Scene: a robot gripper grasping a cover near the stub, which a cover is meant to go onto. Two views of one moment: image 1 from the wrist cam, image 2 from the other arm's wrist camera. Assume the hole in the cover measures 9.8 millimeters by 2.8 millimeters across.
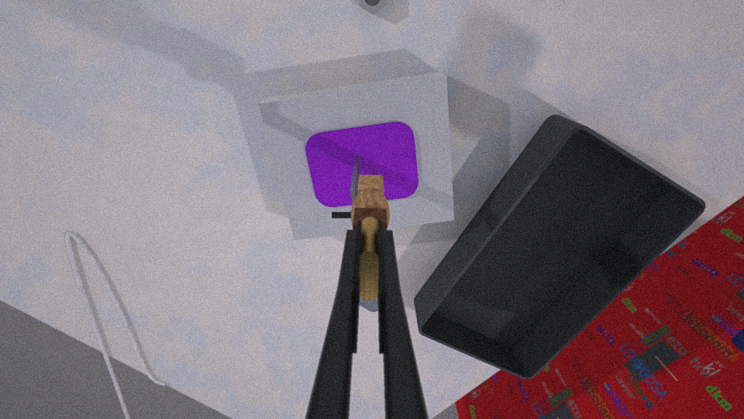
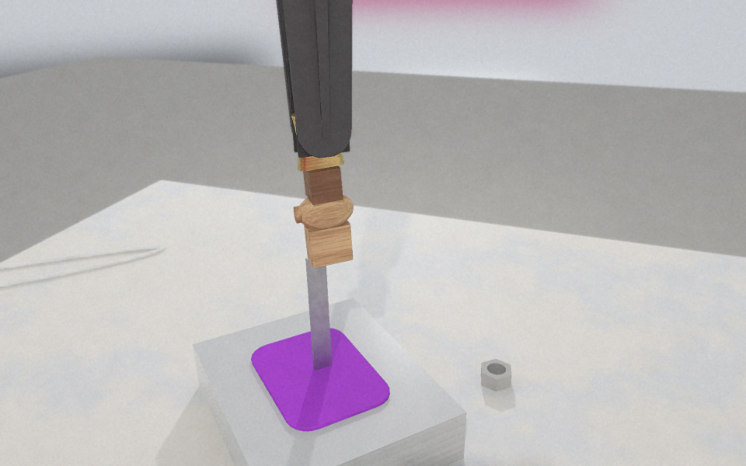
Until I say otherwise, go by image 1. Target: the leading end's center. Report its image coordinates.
x=370, y=192

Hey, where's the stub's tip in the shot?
x=353, y=199

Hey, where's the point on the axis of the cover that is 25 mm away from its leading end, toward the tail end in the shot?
x=370, y=216

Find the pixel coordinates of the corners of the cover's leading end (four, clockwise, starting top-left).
x=359, y=174, x=383, y=174, x=382, y=209, x=359, y=209

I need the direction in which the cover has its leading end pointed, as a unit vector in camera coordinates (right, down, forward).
[0.01, -0.46, 0.89]

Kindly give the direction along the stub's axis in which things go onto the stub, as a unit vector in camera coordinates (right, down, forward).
[0.00, -0.42, 0.91]

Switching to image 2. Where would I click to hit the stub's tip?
x=315, y=256

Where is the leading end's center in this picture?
x=330, y=258

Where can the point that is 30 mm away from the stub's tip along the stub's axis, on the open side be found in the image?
x=311, y=196

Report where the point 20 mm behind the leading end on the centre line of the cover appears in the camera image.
x=326, y=218

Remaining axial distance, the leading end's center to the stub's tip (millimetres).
2.2 mm

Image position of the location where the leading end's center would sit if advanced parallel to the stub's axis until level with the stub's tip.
x=330, y=263

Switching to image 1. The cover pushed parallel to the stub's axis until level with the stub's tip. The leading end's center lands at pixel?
x=370, y=190

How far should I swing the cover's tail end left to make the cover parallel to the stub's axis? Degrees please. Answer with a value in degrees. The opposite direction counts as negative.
0

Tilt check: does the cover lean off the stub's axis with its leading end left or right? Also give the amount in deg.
0°

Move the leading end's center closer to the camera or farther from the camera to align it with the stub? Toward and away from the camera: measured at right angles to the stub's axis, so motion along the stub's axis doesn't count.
farther

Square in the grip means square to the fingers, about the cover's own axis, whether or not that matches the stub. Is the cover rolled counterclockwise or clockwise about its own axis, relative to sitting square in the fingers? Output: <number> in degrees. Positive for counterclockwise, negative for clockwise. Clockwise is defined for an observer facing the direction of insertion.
0

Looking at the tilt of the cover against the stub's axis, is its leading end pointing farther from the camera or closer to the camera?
closer

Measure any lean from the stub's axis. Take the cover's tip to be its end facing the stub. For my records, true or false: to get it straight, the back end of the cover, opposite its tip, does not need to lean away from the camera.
True

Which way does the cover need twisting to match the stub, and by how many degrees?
Counterclockwise, 9°
